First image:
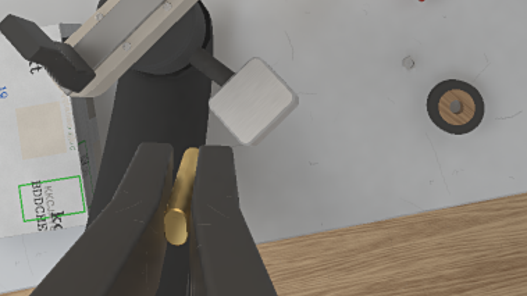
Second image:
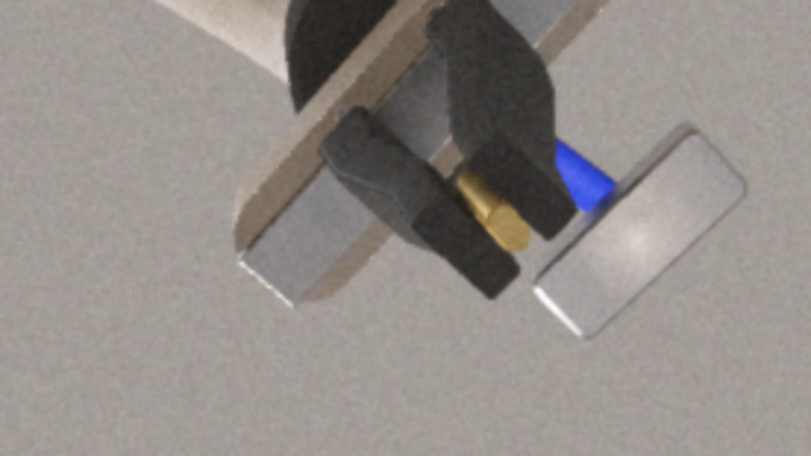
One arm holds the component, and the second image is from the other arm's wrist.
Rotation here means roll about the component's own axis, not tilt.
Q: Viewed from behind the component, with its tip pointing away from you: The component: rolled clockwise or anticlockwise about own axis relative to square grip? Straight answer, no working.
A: Anticlockwise
